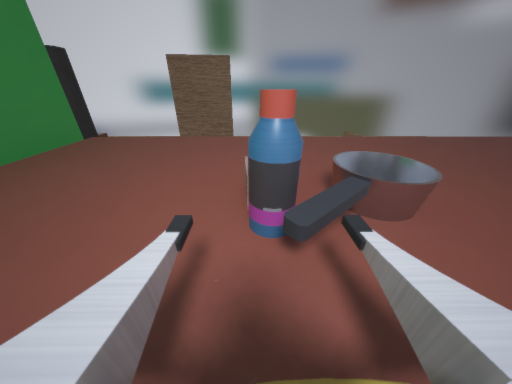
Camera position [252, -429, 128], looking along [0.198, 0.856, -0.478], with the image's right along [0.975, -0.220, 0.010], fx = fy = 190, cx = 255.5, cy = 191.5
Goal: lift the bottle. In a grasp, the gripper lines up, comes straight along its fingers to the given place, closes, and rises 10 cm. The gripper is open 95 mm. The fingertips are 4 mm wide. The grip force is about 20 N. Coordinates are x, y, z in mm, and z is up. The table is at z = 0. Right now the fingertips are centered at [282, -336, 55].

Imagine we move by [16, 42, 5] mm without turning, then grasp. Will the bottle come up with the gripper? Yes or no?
No
